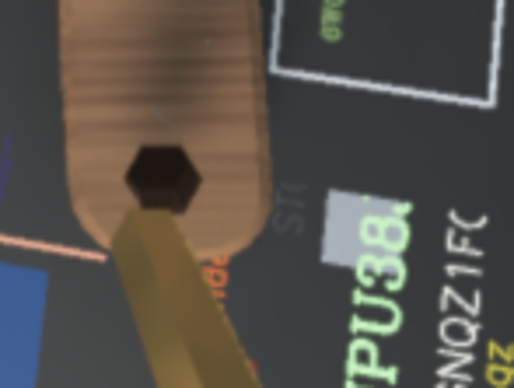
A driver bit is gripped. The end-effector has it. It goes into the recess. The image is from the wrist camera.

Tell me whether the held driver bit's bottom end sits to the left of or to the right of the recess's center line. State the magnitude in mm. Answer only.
Left, 4.0 mm
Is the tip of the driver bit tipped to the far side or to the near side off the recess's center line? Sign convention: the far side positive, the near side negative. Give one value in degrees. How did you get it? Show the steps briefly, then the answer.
Tip at (149, 242)
30 mm back along its center line: (201, 366)
If it were straight, that would be at (180, 345)
The difference has a component of 26.8 px to the far side
At about 11.64 px/mm, that's 26.8 / 11.64 = 2.3 mm
Its back end leans asin(2.3 / 30) = 4° that way, so its tip points to the near side
=> -4
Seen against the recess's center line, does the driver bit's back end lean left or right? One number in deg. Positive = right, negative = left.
2
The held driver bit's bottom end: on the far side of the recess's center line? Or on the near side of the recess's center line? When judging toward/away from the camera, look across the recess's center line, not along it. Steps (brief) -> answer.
Tip at (149, 242), recess at (162, 179)
Gap along the axis ≈ 9.5 mm
Pushed straight in, it lands at (141, 218)
Its miss has a component of 31.7 px to the far side
Scale that way ≈ 8.59 px/mm
Offset = 31.7 / 8.59 = 3.7 mm
=> Far side
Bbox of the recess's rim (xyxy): [125, 144, 200, 214]
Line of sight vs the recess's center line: 15°
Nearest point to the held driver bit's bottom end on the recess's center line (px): (171, 200)
